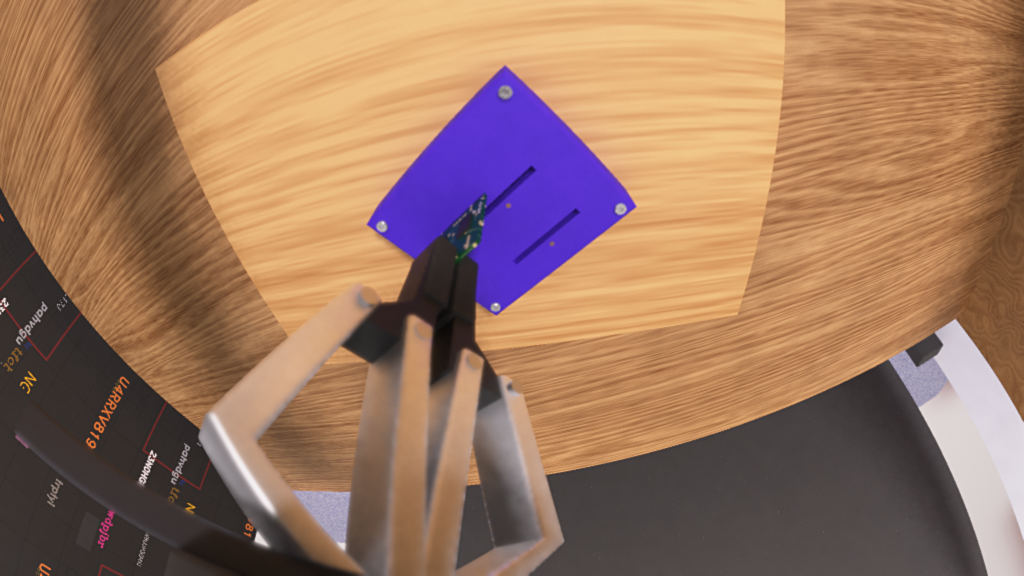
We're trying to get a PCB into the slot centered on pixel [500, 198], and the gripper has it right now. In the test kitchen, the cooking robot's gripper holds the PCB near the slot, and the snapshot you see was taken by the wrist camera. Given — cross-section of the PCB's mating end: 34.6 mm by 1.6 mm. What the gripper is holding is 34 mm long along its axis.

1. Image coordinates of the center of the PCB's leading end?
(455, 222)

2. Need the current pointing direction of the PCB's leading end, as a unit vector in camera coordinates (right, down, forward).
[0.00, -0.63, 0.78]

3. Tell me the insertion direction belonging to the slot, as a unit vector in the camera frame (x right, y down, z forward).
[-0.02, -0.64, 0.77]

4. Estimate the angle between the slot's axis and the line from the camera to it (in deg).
26.0°

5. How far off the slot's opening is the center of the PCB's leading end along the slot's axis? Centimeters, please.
0.13 cm

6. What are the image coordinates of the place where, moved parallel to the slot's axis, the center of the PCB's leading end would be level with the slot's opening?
(456, 220)

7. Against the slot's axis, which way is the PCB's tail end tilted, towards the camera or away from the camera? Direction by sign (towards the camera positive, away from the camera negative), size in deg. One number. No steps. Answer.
0.1

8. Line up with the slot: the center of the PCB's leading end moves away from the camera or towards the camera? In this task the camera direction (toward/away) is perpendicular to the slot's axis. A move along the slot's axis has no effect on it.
towards

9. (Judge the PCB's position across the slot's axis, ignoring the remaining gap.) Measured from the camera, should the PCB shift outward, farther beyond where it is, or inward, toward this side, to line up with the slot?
Inward
